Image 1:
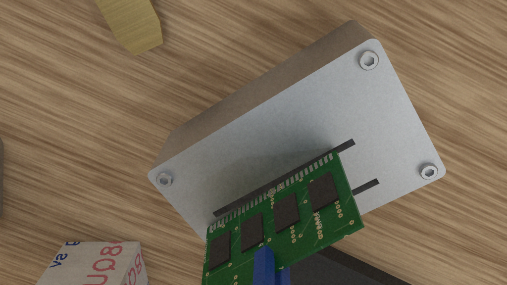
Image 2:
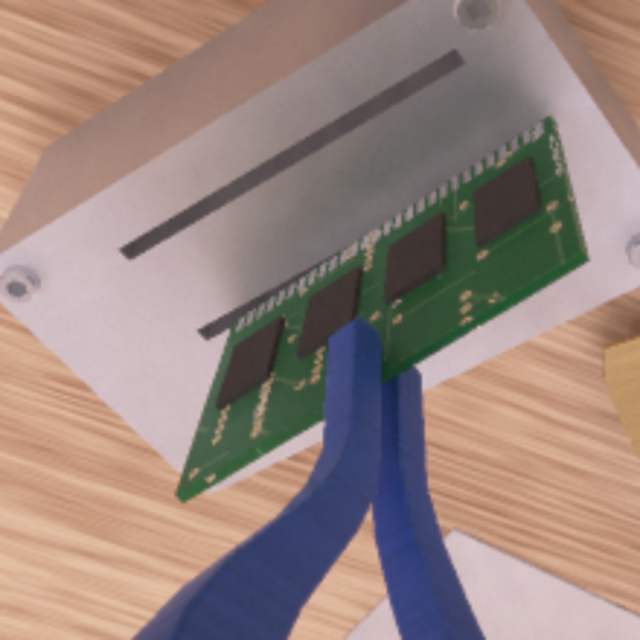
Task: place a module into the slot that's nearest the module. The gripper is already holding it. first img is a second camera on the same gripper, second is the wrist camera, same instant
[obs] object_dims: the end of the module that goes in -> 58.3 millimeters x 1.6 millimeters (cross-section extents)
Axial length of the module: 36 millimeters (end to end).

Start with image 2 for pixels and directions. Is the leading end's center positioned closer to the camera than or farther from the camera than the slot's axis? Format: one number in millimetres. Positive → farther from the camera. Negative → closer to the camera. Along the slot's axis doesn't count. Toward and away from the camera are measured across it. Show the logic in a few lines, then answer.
Image 2: leading end at [385, 228], slot at [357, 250]
Image 1: leading end at [268, 192], slot at [280, 180]
Let g be the gap along the axis, d the offset away from image 2's camera, and s the offset to the right in image 2
s ≈ 4.0 mm
In image 2 it looks -3.2 mm out along the axis: 0.61 g + 0.79 d - 0.02 s = -3.2
In image 1 it looks 4.2 mm out along the axis: 0.53 g - 0.85 d - 0.07 s = 4.2
Solving: g = 0.9 mm, d = -4.7 mm
Answer: -4.7

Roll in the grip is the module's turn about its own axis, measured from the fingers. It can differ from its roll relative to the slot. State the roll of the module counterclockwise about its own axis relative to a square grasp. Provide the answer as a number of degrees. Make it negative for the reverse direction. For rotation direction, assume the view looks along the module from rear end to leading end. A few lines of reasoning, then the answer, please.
Across its leading end, its midline runs from [240, 323] to [547, 122]
Square in the fingers, that would run from [250, 333] to [537, 110]
So it's rolled about 5° clockwise
Answer: -5

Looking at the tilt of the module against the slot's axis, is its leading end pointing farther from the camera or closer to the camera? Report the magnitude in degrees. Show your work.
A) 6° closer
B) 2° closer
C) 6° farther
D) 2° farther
Leading end at [385, 228]
20 mm back along its center line: [376, 307]
If it were straight, that would be at [386, 322]
The difference has a component of 13.8 px closer to the camera
At about 6.15 px/mm, that's 13.8 / 6.15 = 2.2 mm
Its rear end leans asin(2.2 / 20) = 6° that way, so its leading end points farther from the camera
Answer: C

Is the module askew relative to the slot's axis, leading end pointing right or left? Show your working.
Leading end at [385, 228]
20 mm back along its center line: [376, 307]
If it were straight, that would be at [386, 322]
The difference has a component of 10.8 px left
At about 7.88 px/mm, that's 10.8 / 7.88 = 1.4 mm
Its rear end leans asin(1.4 / 20) = 4° that way, so its leading end points right
Answer: Right

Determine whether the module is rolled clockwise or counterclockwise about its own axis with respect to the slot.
Counterclockwise

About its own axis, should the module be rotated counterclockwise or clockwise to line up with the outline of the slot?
Clockwise
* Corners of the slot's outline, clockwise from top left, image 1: [212, 212], [352, 138], [355, 144], [216, 217]
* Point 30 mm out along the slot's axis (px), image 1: [282, 234]
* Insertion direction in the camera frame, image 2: [0.04, -0.44, 0.90]
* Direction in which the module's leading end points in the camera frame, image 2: [0.11, -0.34, 0.93]
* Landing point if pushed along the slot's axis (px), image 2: [385, 224]
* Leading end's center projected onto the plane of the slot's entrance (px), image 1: [268, 190]
